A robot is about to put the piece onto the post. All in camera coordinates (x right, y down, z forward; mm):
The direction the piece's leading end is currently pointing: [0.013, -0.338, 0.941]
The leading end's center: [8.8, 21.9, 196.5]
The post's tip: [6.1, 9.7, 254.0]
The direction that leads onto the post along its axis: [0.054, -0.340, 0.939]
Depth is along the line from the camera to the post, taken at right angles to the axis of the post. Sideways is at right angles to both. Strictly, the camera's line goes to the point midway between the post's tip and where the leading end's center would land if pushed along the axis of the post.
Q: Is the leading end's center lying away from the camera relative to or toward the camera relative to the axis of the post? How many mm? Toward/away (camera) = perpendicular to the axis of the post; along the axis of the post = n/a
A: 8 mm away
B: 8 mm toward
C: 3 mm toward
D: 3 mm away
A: B

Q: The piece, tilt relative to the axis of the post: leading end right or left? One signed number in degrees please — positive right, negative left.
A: -2

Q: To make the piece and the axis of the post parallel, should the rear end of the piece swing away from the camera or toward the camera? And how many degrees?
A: 0°

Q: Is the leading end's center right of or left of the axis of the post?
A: right
